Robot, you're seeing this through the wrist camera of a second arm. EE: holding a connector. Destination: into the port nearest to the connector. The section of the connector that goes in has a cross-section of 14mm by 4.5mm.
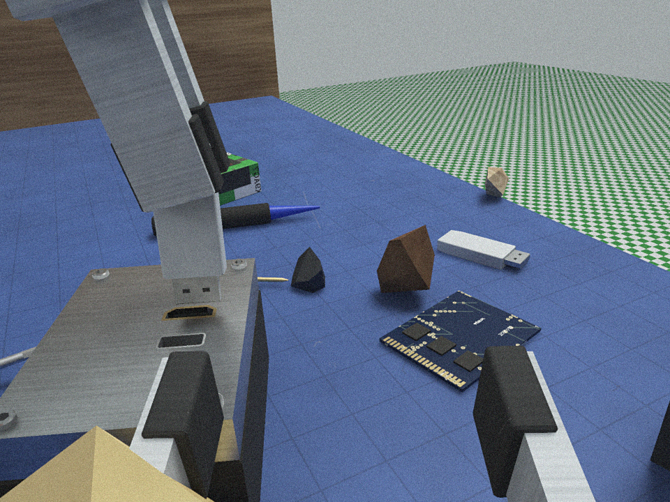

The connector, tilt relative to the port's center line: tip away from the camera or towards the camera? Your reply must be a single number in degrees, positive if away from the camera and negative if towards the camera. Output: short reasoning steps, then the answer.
If it were straight, the connector would be seen about 59° from end-on
It's seen about 69° from end-on
Its back end leans 69 - 59 = 10° away from the camera, so its tip points towards the camera
Answer: -10
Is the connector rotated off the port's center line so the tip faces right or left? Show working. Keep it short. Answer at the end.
Tip at (199, 300)
30 mm back along its center line: (187, 208)
If it were straight, that would be at (182, 213)
The difference has a component of 5.8 px right
At about 3.48 px/mm, that's 5.8 / 3.48 = 1.7 mm
Its back end leans asin(1.7 / 30) = 3° that way, so its tip points left
Answer: Left
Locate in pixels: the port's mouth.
(190, 312)
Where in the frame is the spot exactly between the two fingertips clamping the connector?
(189, 186)
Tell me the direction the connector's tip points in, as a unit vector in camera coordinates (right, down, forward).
[0.05, 0.96, 0.29]
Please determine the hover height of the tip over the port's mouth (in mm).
4.2 mm
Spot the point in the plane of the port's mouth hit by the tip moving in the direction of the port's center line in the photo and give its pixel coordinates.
(201, 311)
